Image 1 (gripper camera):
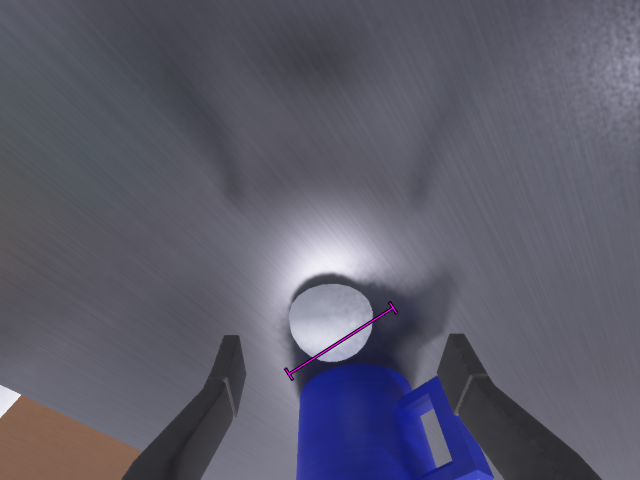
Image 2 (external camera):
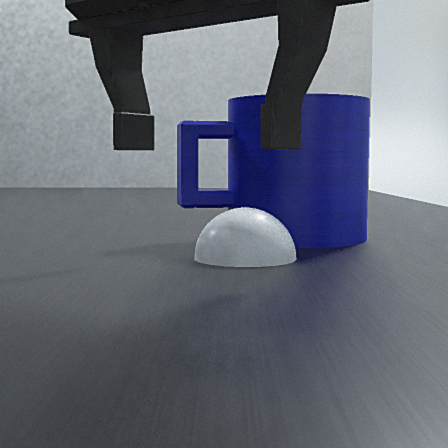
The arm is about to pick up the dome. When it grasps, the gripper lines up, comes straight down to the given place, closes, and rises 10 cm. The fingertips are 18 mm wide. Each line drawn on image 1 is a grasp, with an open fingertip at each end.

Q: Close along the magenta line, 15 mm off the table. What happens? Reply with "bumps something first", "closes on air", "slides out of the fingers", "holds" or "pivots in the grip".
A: slides out of the fingers
